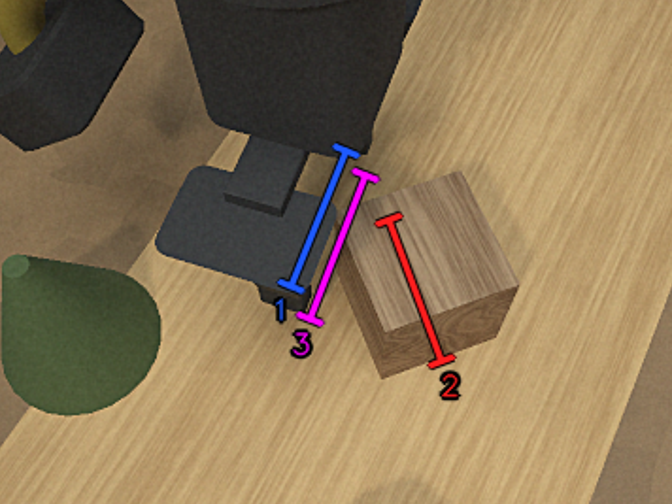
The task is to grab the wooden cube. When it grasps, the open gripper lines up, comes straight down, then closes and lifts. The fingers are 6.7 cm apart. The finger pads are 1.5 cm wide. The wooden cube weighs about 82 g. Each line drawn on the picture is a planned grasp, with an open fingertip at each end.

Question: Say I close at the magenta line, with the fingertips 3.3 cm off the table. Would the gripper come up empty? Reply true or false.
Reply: true
